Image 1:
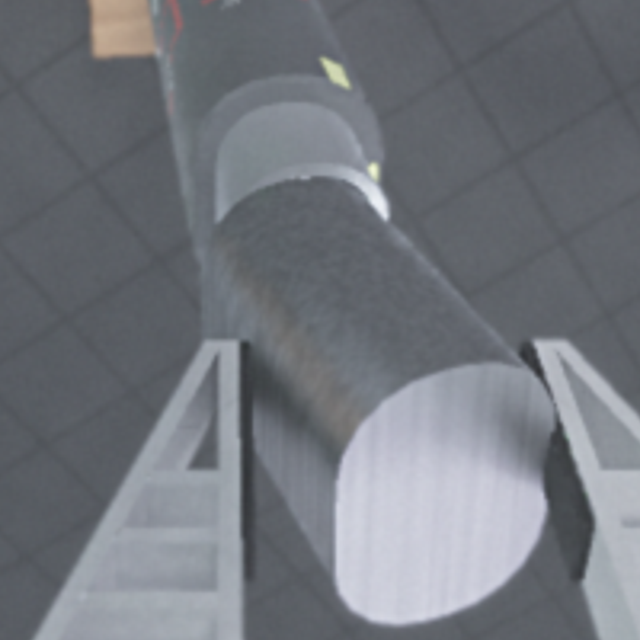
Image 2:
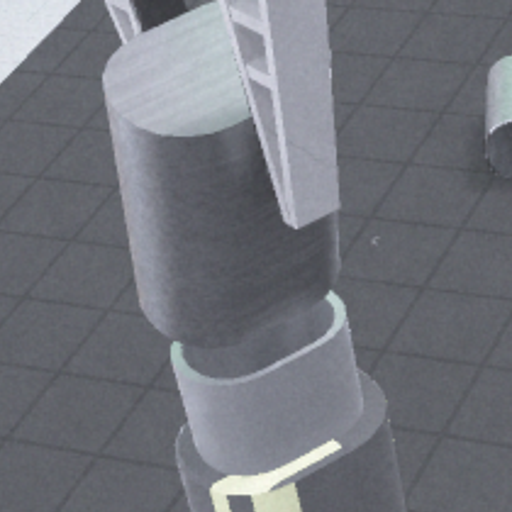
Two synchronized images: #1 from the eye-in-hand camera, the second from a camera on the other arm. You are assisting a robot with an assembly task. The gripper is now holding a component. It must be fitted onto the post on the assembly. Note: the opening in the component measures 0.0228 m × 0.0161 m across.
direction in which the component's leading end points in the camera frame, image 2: [0.01, 0.57, 0.82]
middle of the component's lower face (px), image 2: (239, 280)
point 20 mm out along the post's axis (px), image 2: (224, 193)

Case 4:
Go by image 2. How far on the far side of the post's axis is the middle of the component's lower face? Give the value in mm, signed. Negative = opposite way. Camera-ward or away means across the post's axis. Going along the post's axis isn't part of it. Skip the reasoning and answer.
2.7
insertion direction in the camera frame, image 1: [-0.11, -0.54, 0.83]

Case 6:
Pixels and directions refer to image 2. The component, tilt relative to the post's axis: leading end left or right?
left

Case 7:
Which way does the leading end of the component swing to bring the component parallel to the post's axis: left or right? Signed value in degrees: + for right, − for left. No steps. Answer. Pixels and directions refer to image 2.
5.4

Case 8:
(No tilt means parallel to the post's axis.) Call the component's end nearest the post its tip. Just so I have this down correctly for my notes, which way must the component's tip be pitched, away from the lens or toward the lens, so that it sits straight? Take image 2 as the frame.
Toward

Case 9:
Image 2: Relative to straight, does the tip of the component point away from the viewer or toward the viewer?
away
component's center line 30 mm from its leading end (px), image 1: (429, 479)

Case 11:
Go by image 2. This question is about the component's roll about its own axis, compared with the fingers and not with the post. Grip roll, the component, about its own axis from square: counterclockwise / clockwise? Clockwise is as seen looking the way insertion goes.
counterclockwise
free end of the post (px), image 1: (308, 263)
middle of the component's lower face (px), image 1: (290, 293)
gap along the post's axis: 6.1 mm
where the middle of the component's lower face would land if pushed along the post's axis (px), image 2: (249, 320)
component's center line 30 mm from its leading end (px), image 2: (218, 84)
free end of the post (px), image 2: (258, 331)
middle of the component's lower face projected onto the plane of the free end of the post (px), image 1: (281, 261)
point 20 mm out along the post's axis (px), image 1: (345, 377)
